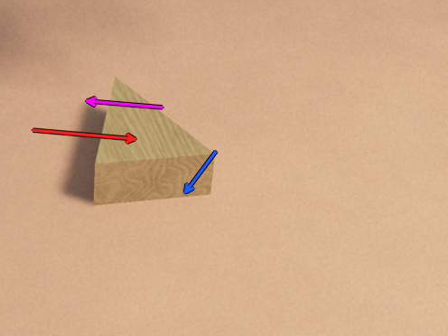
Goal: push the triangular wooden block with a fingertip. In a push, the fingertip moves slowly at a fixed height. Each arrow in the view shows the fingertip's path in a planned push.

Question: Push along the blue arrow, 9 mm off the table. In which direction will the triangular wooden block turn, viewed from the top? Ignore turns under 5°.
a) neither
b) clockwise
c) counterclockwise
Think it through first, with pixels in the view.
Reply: The push goes from (215, 151) to (185, 192).
In the view, it goes mostly down.
The center of mass is at (139, 148). Projected to the push's height, it's at (139, 154).
The push's line passes right of the center of mass.
Pushing down, right of the center of mass, turns it clockwise.
Answer: b
